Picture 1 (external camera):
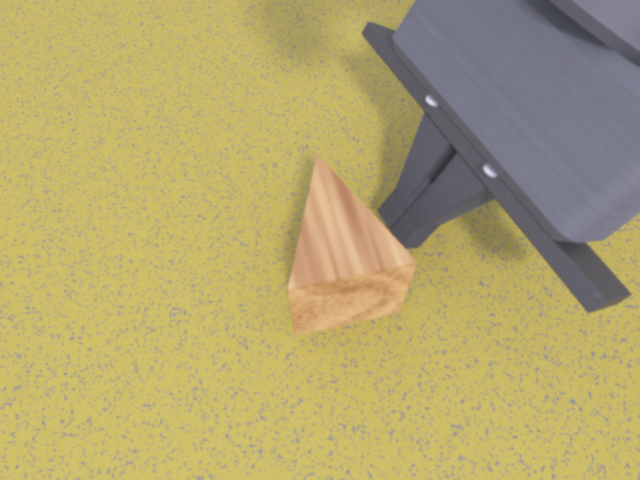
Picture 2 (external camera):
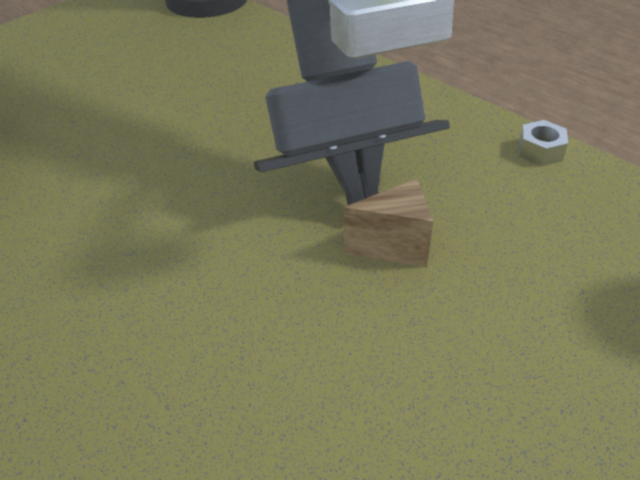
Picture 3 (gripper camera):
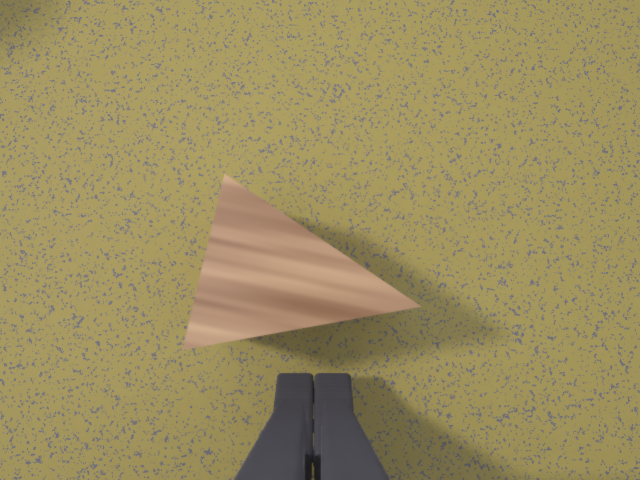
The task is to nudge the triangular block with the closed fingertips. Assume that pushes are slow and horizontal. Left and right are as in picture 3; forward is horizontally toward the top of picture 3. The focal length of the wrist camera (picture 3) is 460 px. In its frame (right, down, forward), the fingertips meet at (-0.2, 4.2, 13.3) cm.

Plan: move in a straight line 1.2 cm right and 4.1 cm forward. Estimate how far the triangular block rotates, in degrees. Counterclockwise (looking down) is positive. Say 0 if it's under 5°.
46

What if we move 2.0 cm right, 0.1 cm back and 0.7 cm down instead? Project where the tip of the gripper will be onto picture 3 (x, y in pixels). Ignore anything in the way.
(379, 384)

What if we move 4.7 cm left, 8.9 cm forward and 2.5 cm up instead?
(127, 46)

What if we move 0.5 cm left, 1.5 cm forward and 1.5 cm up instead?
(294, 338)

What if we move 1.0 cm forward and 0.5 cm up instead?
(313, 354)
